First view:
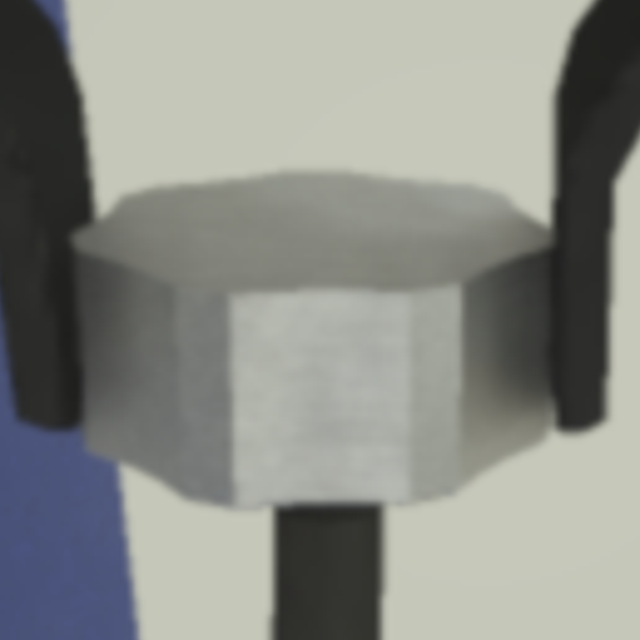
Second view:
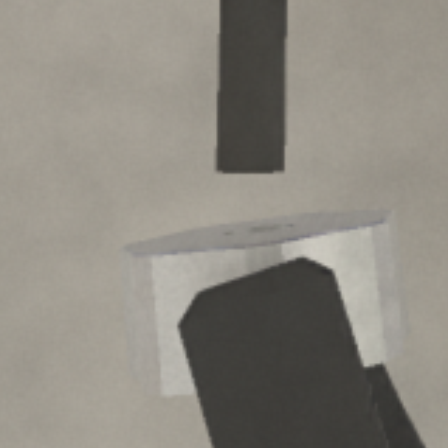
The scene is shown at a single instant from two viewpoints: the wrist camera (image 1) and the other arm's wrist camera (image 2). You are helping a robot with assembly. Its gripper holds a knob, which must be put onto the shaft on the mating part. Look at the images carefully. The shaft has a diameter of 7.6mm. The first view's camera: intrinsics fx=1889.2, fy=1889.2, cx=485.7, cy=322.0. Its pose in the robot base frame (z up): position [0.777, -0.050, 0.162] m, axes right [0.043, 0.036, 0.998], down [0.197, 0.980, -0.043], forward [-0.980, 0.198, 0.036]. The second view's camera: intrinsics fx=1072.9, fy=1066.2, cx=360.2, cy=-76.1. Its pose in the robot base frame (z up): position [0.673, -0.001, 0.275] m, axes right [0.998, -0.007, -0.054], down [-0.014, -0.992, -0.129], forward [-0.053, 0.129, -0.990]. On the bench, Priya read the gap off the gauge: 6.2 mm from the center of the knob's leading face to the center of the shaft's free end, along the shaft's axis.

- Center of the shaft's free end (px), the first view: [328, 505]
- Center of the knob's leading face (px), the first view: [318, 420]
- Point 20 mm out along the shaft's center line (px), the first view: [331, 211]
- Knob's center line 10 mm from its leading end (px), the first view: [317, 276]
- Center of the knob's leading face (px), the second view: [259, 229]
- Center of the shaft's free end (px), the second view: [250, 171]
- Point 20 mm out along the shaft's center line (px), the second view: [246, 363]
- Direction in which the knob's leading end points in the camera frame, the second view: [-0.12, -0.98, 0.18]
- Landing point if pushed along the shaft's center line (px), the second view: [260, 171]
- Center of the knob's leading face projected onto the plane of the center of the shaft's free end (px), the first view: [318, 510]
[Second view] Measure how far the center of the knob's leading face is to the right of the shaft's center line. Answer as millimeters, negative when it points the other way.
1
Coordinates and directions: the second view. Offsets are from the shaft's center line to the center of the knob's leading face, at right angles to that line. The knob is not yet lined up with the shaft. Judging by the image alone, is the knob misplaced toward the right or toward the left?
Toward the right
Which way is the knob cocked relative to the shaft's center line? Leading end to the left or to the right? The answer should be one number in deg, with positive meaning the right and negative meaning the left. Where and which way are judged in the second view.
-7
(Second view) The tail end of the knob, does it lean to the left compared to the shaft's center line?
No
